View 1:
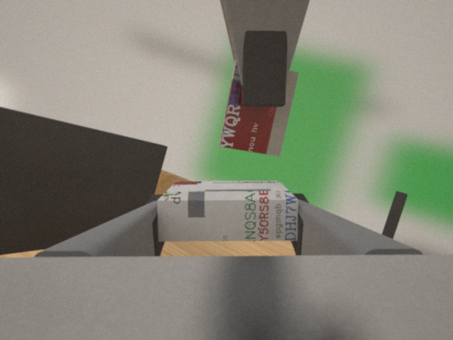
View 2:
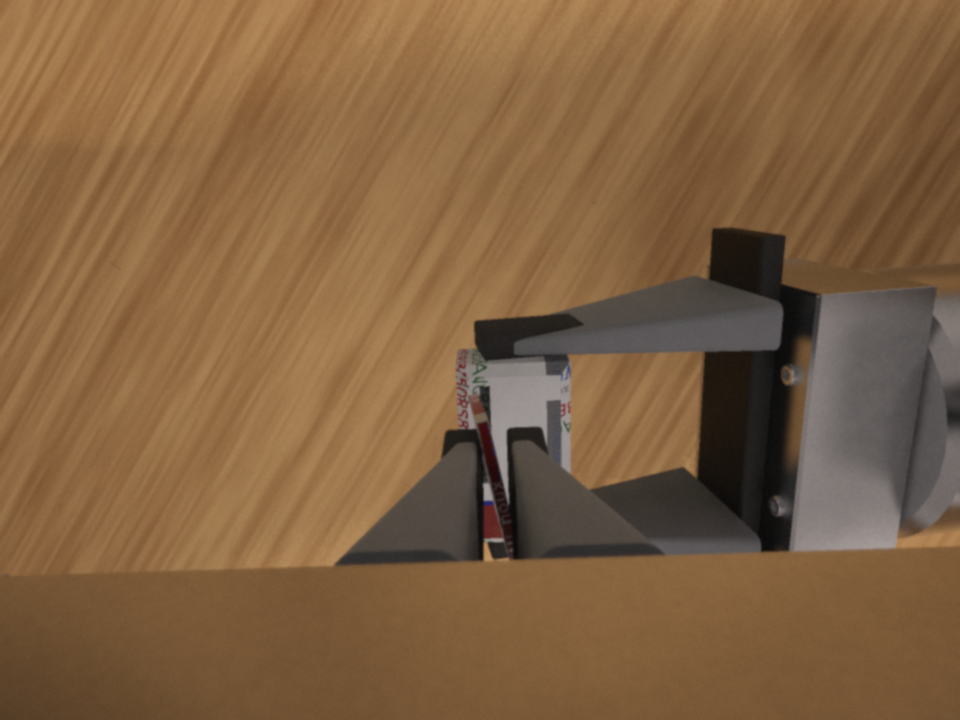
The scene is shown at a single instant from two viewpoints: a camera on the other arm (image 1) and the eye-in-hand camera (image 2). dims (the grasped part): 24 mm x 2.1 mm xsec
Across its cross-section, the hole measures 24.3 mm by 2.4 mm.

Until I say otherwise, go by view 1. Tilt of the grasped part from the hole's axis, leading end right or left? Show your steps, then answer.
Leading end at (249, 151)
10 mm back along its center line: (255, 125)
If it were straight, that would be at (249, 125)
The difference has a component of 5.3 px right
At about 2.64 px/mm, that's 5.3 / 2.64 = 2.0 mm
Its back end leans asin(2.0 / 10) = 12° that way, so its leading end points left
Answer: left
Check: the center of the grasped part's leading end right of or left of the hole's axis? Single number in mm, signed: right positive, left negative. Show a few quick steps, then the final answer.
Leading end at (249, 151), hole at (244, 182)
Gap along the axis ≈ 12.1 mm
Pushed straight in, it lands at (249, 182)
Its miss has a component of 5.8 px right
Scale that way ≈ 2.57 px/mm
Offset = 5.8 / 2.57 = 2.3 mm
Answer: +2.3
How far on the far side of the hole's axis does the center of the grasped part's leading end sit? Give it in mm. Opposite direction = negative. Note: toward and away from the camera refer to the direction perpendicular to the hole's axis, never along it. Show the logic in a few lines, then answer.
View 1: leading end at (249, 151), hole at (244, 182)
View 2: leading end at (485, 448), hole at (486, 435)
Let g be the gap along the axis, d the offset away from view 1's camera, and s the offset to the right in view 1
s ≈ 2.3 mm
In view 1 it looks 12.0 mm out along the axis: 0.99 g + 0.17 d = 12.0
In view 2 it looks -0.2 mm across the axis (right is positive): -1.0 d + 0.03 s = -0.2
Solving: g = 12.1 mm, d = 0.3 mm
Answer: +0.3
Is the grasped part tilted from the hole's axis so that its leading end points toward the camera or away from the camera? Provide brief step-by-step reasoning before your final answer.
If it were straight, the grasped part would be seen about 86° from end-on
It's seen about 83° from end-on
Its back end leans 86 - 83 = 3° toward the camera, so its leading end points away from the camera
Answer: away
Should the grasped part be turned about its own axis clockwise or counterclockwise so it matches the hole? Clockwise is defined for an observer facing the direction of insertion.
clockwise
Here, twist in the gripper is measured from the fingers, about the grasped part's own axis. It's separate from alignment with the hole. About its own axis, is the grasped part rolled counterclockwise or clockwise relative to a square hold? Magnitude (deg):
counterclockwise, 11°
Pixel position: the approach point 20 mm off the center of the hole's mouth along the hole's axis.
(243, 130)
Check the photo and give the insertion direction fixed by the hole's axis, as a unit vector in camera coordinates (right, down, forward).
[0.01, 0.99, 0.13]
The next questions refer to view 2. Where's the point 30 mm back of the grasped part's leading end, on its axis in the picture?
(497, 487)
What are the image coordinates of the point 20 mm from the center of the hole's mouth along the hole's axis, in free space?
(486, 474)
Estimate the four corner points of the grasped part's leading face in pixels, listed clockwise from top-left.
(467, 395), (477, 393), (502, 500), (493, 502)
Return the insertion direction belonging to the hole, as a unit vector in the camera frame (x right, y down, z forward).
[0.01, -0.28, 0.96]
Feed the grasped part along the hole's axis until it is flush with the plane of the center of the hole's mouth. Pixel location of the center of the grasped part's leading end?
(485, 426)
